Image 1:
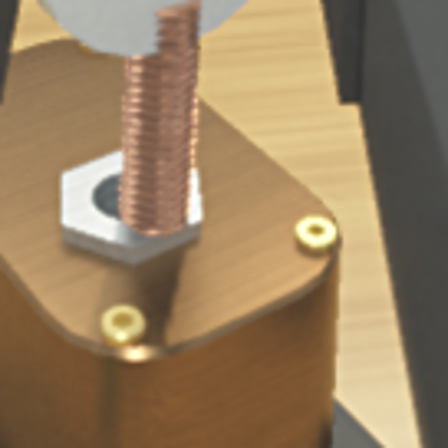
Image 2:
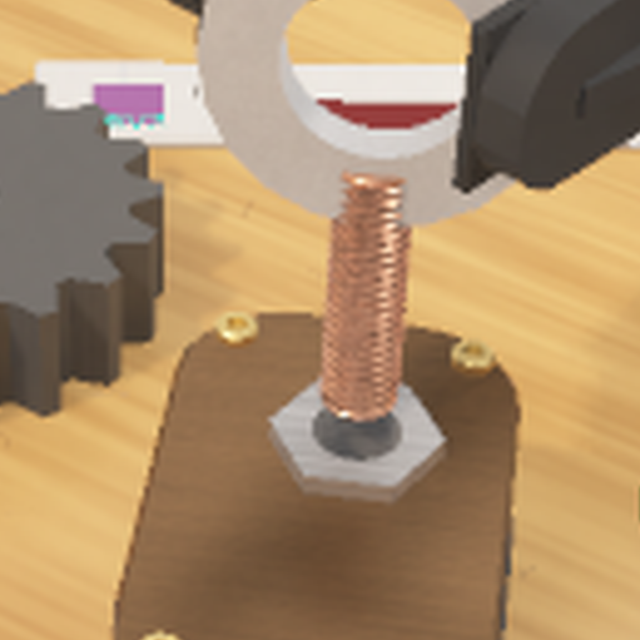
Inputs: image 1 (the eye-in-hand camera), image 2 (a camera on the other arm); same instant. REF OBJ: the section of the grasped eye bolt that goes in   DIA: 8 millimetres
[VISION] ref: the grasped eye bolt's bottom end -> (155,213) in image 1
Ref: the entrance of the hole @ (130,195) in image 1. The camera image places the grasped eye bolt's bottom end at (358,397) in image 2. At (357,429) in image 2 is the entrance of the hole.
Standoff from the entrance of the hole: 0 mm
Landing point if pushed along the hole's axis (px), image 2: (358,400)

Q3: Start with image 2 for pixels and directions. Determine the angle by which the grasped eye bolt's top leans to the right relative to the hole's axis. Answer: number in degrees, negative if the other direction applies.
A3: -1

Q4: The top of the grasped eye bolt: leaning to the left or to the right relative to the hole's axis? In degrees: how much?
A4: 1° left

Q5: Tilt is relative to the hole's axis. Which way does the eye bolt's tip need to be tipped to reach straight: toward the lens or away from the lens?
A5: Away from the lens, by 2°.

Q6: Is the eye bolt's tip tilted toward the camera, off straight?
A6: Yes.
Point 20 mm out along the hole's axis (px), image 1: (130,38)

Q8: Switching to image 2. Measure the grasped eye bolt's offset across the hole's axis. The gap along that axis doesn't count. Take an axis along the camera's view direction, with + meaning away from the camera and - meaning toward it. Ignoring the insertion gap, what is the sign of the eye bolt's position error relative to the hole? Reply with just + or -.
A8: +
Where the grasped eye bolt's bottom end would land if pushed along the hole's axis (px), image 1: (155,216)
